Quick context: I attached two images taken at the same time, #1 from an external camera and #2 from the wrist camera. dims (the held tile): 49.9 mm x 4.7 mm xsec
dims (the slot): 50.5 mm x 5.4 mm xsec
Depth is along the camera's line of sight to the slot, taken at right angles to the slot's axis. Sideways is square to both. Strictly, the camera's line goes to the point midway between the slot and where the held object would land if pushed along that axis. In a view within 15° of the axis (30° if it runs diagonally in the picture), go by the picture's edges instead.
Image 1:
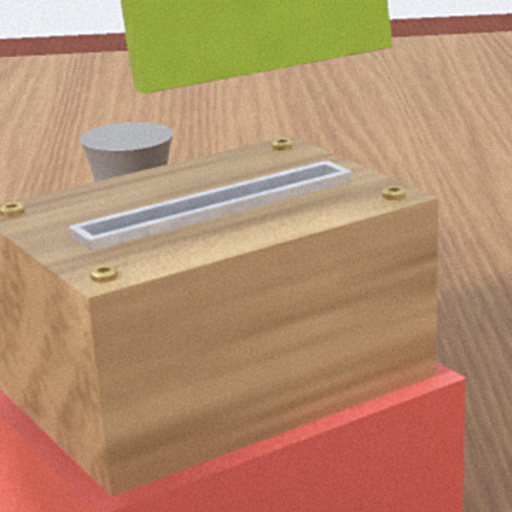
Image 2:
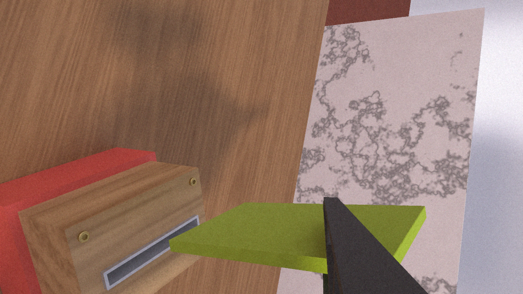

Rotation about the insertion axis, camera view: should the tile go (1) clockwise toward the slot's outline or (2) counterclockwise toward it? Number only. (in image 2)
2
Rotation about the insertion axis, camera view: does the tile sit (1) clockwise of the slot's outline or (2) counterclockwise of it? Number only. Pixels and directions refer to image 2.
1
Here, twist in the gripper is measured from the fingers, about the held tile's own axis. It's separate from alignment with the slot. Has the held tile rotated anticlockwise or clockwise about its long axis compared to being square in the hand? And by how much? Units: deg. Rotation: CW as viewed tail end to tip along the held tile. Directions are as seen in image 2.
5 degrees clockwise
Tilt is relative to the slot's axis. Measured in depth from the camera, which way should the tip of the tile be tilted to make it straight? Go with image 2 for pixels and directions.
Toward the camera
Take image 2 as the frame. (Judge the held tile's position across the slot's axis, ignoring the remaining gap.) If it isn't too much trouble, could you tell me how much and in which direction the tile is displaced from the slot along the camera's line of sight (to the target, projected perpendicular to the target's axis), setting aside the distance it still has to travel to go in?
8.3 mm away from the camera
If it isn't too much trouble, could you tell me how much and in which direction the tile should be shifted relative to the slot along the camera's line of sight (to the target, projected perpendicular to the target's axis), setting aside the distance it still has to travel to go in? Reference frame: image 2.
8.3 mm toward the camera
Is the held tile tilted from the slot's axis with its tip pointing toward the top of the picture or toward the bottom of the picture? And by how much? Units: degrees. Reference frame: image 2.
7 degrees down
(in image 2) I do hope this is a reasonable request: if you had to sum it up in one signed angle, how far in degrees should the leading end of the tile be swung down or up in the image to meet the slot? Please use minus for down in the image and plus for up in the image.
+7°
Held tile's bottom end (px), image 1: (268, 69)
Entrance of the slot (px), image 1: (216, 197)
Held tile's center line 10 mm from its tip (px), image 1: (260, 12)
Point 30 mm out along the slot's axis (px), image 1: (204, 27)
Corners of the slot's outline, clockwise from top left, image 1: (78, 226), (325, 163), (341, 171), (93, 236)
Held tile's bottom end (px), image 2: (212, 223)
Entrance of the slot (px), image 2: (158, 247)
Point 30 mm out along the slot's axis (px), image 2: (209, 265)
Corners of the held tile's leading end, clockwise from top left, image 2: (168, 240), (244, 202), (246, 211), (170, 251)
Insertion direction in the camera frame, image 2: [-0.83, -0.08, 0.55]
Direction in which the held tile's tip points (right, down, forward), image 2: [-0.81, 0.07, 0.58]
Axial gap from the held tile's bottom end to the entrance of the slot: 18.4 mm
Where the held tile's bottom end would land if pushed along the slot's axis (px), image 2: (182, 216)
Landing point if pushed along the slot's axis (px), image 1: (272, 166)
